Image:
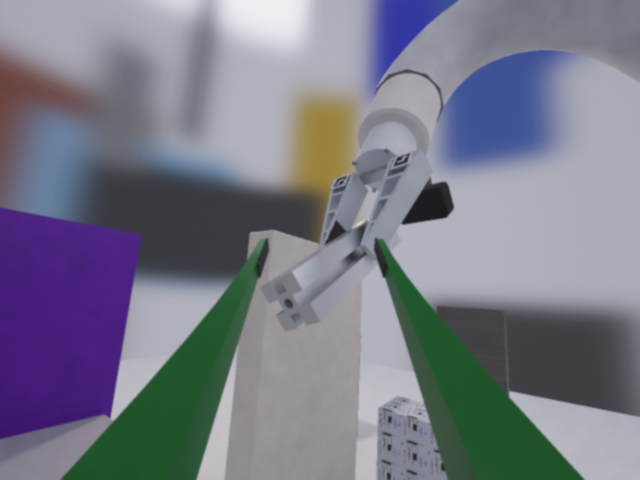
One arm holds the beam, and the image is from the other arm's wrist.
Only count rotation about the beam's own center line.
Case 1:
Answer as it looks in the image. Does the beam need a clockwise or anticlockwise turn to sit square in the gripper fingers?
clockwise

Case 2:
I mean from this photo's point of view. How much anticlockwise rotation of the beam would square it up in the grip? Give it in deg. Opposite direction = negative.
-13

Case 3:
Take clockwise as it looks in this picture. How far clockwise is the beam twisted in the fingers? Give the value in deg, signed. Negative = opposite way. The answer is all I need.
-13
